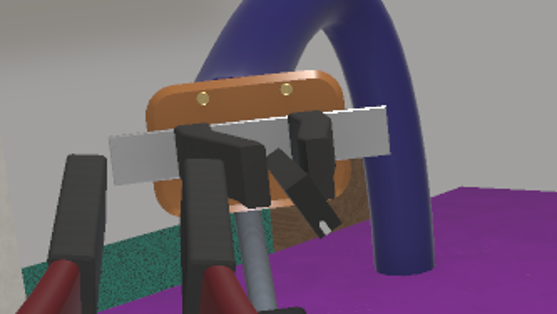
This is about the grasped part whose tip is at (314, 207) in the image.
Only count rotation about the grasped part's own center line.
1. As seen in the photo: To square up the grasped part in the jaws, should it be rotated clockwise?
yes

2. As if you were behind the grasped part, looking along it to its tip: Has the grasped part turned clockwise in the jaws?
yes

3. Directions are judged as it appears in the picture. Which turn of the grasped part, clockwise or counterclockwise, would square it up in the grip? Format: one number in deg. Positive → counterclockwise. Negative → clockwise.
-29.9

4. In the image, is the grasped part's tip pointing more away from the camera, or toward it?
toward
